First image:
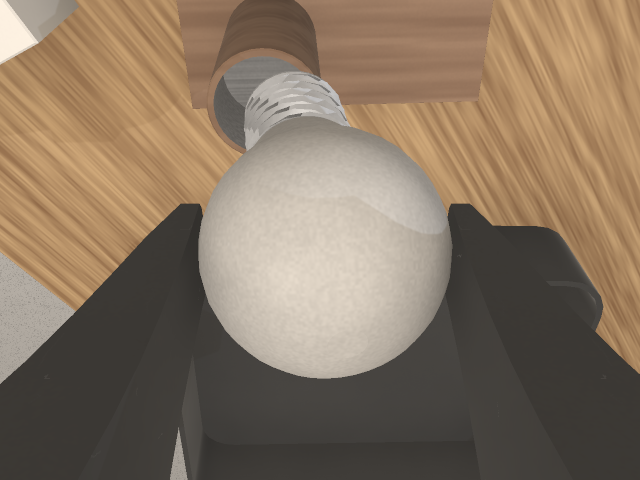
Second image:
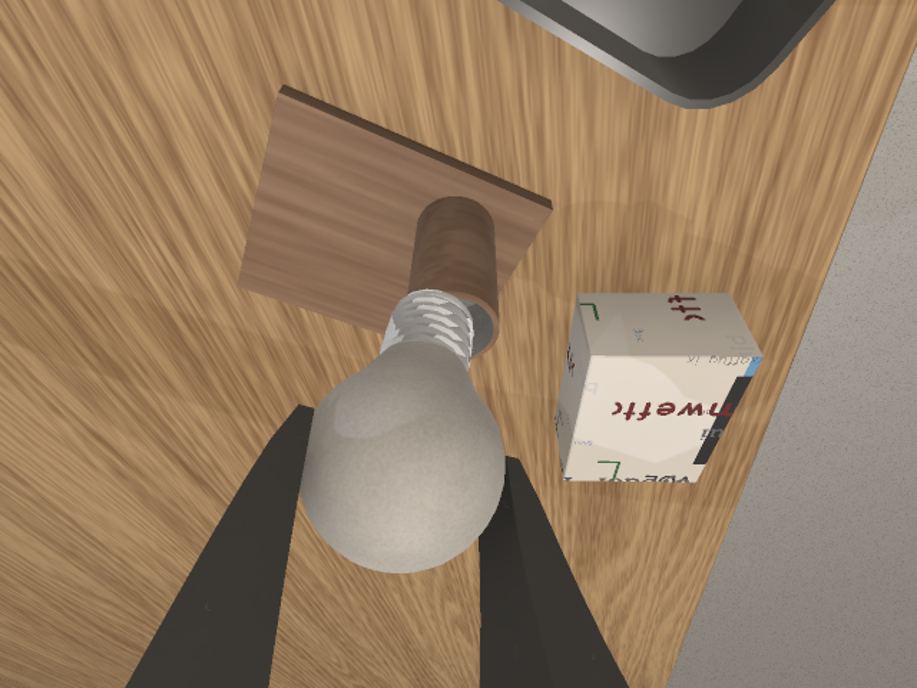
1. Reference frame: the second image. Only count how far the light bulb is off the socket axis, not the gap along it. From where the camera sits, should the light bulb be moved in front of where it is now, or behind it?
behind

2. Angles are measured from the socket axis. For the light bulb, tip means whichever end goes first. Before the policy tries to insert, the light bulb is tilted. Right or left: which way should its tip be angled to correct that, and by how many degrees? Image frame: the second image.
Left, 4.4 degrees

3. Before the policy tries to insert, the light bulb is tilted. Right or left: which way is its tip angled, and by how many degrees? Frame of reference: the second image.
Right, 4.4 degrees

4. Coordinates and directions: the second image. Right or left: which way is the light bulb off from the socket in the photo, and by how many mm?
Left, 5.9 mm

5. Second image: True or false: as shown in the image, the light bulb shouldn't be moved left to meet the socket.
True

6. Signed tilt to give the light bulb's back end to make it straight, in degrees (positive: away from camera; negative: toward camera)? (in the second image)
+5.4°

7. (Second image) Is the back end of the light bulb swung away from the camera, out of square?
No
